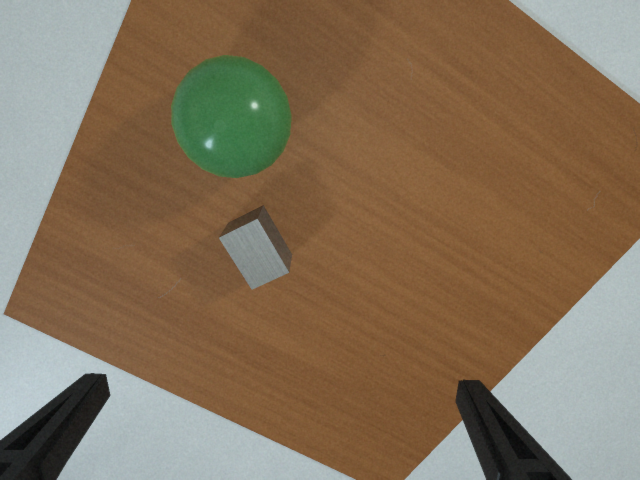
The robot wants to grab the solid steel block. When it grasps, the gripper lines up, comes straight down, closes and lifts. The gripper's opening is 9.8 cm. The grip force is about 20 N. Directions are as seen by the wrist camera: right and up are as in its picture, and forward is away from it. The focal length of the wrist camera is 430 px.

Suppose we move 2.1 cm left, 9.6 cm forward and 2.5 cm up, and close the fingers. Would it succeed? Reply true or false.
false
